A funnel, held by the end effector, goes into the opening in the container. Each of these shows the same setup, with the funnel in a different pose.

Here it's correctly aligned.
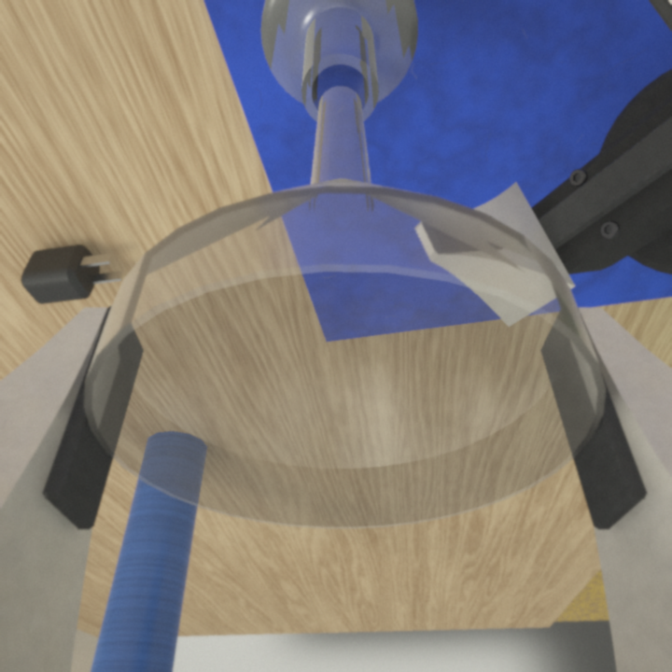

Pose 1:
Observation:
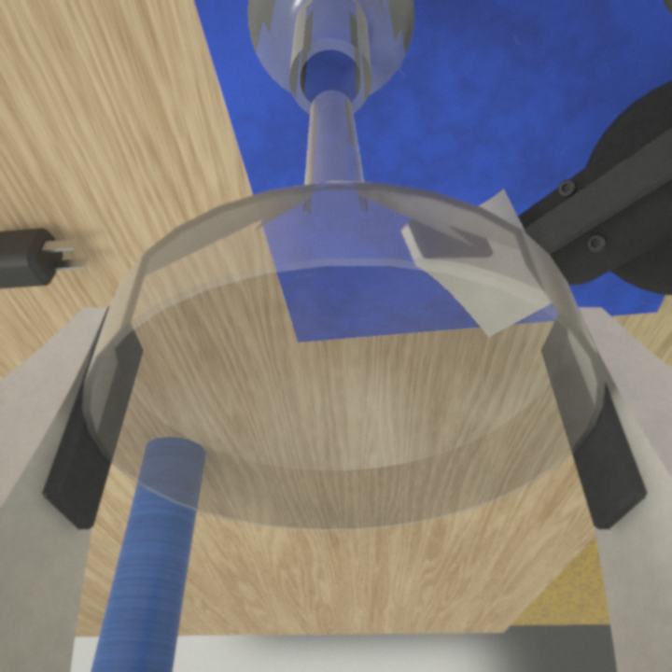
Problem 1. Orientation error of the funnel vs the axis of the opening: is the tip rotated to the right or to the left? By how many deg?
left, 1 degree
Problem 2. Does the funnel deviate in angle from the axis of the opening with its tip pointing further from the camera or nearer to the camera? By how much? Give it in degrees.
further, 1 degree

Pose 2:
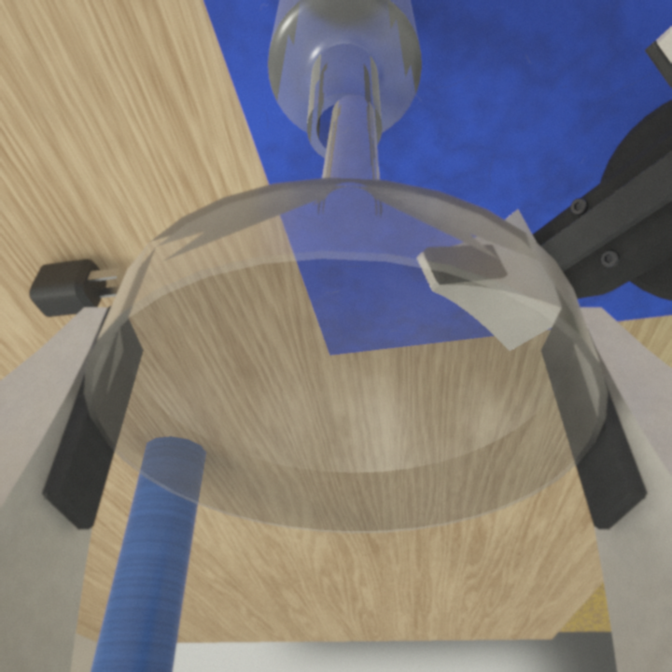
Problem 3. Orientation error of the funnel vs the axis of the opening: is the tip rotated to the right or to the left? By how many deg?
right, 1 degree
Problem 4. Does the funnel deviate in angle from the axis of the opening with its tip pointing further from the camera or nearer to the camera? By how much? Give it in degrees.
further, 1 degree

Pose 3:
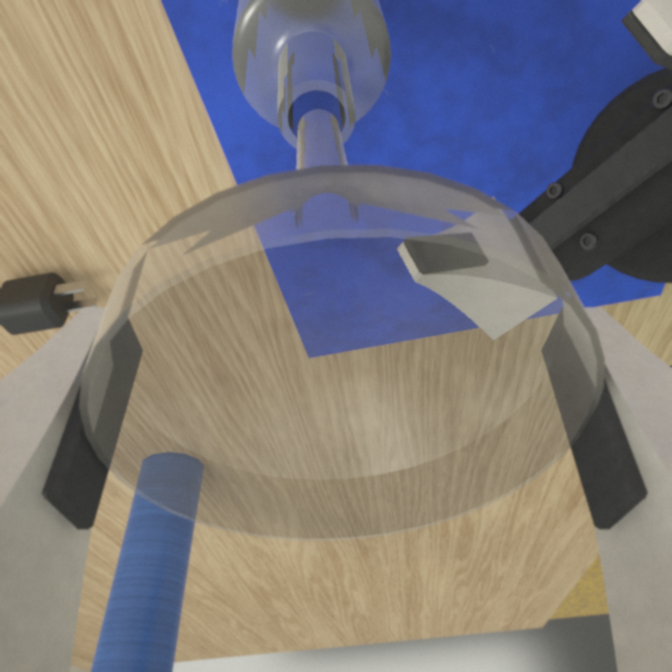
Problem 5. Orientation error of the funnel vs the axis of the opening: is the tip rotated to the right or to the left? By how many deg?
0 degrees
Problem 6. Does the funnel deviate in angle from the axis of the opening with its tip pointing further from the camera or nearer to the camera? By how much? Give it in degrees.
further, 4 degrees

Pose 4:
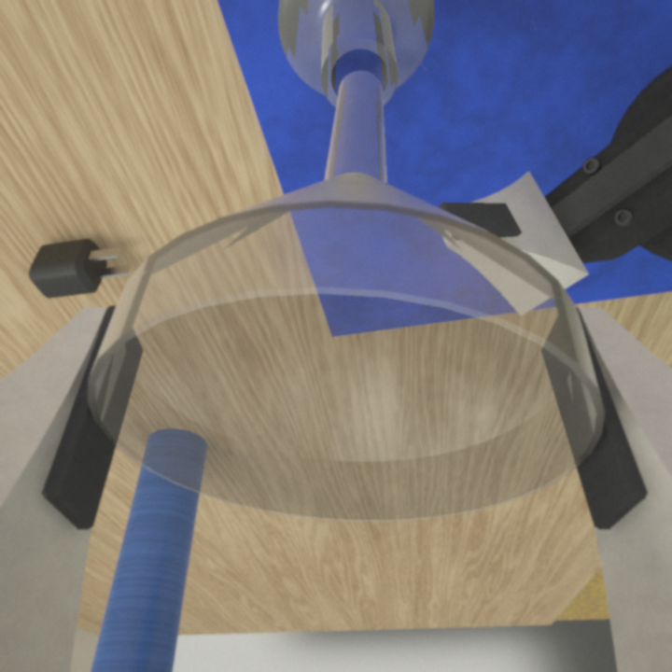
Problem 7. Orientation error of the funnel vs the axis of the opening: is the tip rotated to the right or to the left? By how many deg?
right, 4 degrees
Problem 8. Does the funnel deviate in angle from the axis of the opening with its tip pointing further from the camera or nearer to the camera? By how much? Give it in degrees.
nearer, 3 degrees

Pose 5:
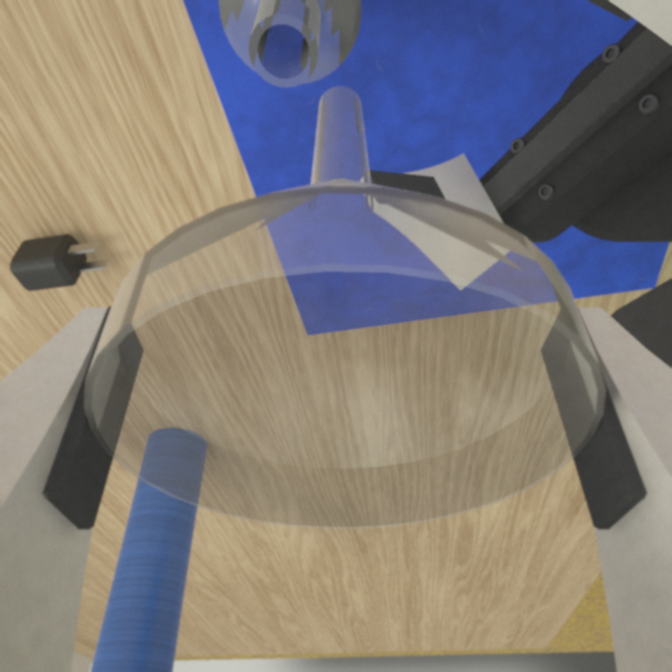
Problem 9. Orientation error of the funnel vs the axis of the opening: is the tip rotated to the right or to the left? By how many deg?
left, 1 degree
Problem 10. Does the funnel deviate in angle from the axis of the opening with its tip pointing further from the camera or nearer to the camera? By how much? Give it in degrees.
nearer, 3 degrees

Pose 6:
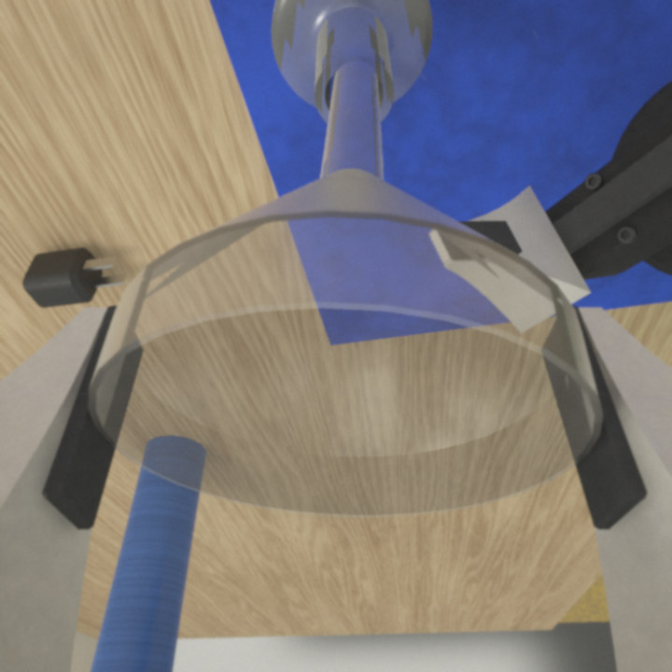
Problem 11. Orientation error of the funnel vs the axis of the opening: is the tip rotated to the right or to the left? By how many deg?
right, 3 degrees
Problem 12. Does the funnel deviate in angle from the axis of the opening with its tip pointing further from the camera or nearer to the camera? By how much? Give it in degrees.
nearer, 5 degrees

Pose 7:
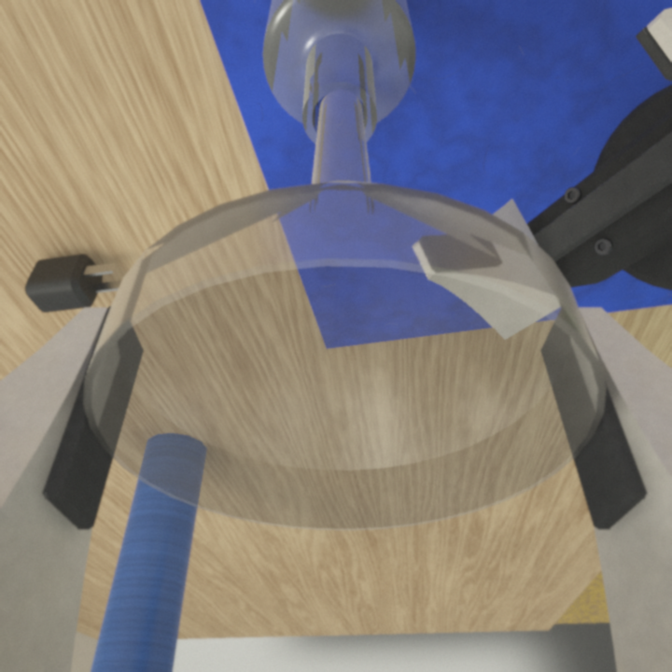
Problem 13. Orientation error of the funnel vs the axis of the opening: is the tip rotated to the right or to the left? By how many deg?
0 degrees
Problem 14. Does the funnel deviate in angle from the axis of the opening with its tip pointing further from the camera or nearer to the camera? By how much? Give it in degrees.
further, 1 degree
